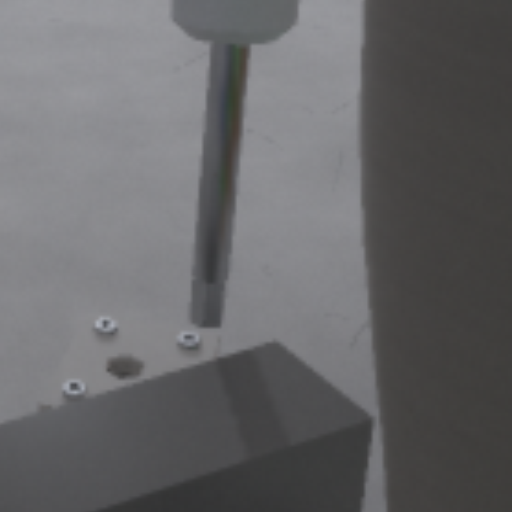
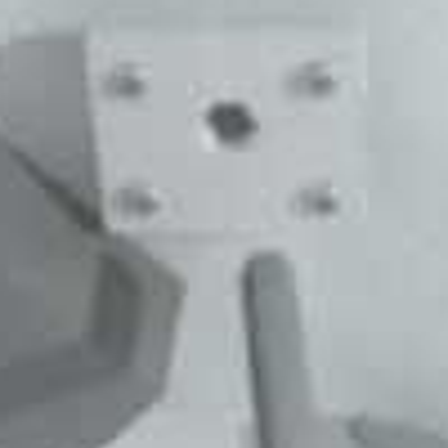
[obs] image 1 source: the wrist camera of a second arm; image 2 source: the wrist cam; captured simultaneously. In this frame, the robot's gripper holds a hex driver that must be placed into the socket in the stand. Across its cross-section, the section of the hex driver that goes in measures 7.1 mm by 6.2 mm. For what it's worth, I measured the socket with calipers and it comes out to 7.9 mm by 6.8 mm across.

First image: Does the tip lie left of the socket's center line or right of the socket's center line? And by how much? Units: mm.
15.5 mm right
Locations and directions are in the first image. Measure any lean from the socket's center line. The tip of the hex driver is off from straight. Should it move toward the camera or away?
away
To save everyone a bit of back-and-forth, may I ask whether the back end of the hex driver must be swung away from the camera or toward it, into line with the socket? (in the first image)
Toward
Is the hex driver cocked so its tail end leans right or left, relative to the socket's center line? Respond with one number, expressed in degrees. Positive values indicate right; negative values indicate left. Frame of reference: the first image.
2
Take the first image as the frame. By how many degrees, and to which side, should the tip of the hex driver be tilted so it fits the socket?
2° to the right
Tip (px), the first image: [206, 322]
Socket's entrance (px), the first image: [125, 366]
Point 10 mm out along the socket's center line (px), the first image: [126, 325]
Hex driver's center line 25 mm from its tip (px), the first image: [216, 204]
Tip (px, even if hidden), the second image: [266, 268]
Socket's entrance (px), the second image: [228, 129]
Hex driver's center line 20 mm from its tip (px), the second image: [278, 362]
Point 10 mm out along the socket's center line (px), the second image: [220, 167]
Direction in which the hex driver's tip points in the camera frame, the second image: [-0.14, -0.52, 0.84]
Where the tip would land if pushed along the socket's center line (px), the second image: [272, 226]
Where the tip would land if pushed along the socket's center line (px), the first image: [203, 365]
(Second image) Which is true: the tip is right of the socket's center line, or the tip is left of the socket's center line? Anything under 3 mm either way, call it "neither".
Right
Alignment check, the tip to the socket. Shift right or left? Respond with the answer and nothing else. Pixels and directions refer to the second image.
Left
